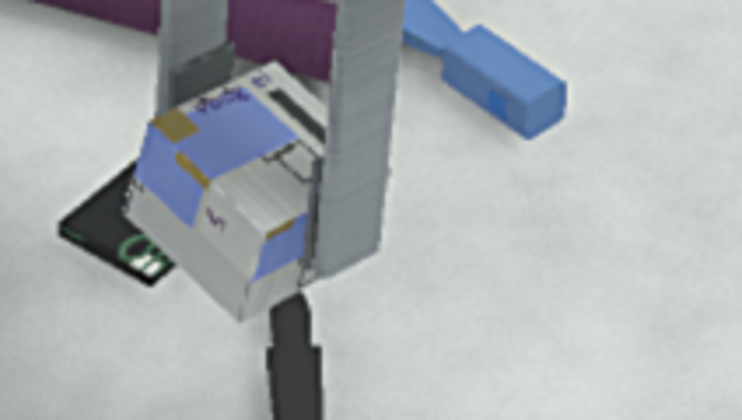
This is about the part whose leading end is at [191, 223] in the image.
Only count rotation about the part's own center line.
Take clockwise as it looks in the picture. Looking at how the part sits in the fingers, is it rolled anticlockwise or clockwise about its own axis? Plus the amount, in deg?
12 deg clockwise
